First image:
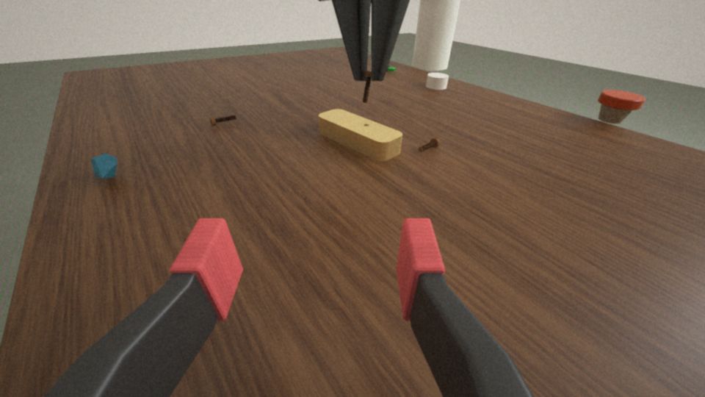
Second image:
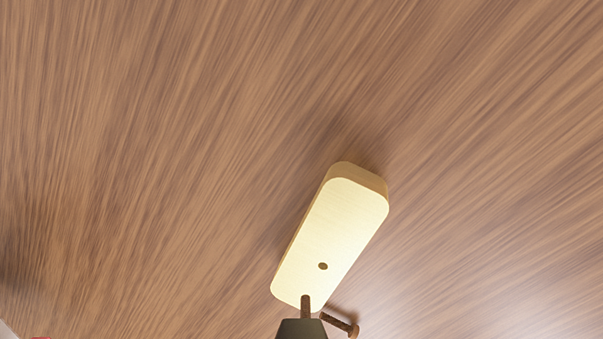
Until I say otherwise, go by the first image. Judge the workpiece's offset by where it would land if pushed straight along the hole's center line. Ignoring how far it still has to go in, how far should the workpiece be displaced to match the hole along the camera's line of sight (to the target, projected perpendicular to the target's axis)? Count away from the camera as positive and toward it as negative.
+4.3 mm
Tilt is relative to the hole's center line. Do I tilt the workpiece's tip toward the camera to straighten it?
No.
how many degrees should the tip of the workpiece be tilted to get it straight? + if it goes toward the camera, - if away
-10°
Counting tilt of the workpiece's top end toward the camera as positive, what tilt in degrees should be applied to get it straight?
10°
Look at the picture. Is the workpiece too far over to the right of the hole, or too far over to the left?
left
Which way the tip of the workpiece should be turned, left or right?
It should be turned to the right.
